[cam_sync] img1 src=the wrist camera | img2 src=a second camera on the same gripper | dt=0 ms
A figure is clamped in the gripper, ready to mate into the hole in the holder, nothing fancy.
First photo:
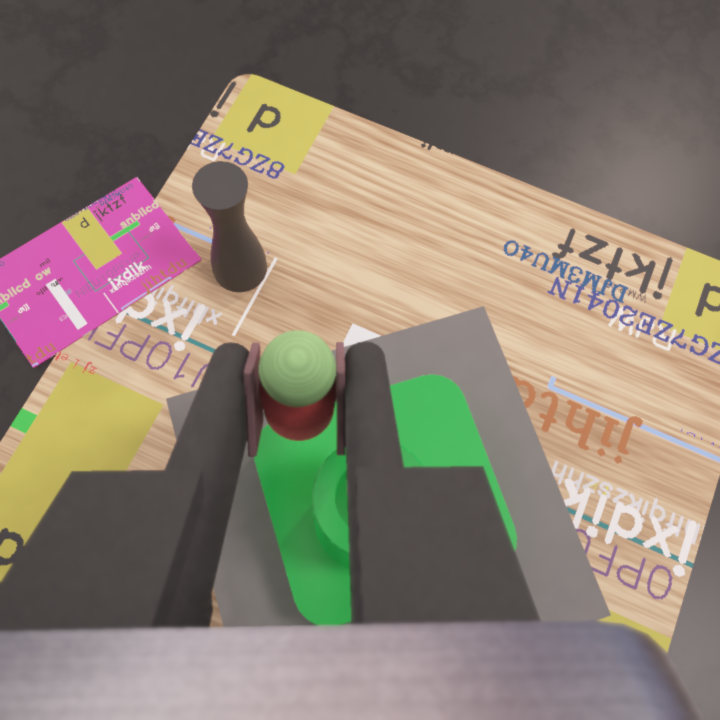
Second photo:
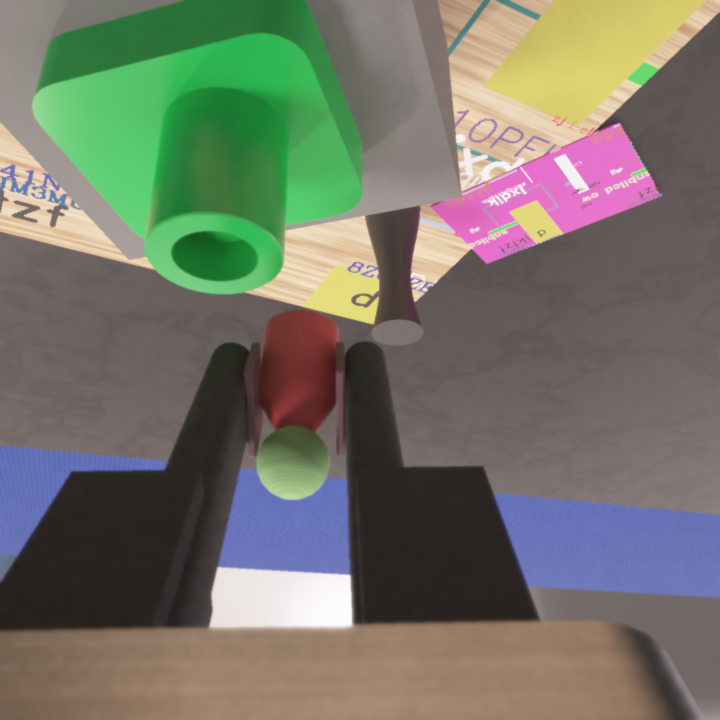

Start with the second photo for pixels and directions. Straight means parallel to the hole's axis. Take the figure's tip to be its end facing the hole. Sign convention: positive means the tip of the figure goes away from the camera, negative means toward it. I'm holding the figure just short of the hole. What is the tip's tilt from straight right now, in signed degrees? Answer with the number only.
3

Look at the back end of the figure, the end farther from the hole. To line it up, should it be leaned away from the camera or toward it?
Away

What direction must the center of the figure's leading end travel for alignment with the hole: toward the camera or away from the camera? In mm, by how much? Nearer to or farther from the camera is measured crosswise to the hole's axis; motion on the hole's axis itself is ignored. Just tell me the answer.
Toward, 20 mm

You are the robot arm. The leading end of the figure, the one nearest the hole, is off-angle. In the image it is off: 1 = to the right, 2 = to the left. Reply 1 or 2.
1

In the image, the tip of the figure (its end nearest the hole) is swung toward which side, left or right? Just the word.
right
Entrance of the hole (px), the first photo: [372, 496]
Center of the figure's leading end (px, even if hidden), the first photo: [299, 406]
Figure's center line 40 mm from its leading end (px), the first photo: [297, 362]
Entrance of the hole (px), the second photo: [215, 257]
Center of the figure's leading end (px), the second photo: [301, 329]
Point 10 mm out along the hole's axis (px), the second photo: [211, 295]
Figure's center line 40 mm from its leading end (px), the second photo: [292, 481]
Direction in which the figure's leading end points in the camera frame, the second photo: [0.02, -0.85, 0.53]
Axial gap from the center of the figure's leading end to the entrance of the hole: 6 mm
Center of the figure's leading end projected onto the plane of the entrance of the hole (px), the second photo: [302, 310]
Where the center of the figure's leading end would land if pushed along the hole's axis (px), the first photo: [300, 412]

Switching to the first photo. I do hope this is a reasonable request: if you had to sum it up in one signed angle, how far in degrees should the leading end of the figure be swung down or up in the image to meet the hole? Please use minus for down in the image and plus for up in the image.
-4°

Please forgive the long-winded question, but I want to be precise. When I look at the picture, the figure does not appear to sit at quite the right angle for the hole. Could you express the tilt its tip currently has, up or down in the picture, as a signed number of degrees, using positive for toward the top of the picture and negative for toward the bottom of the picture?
+4°
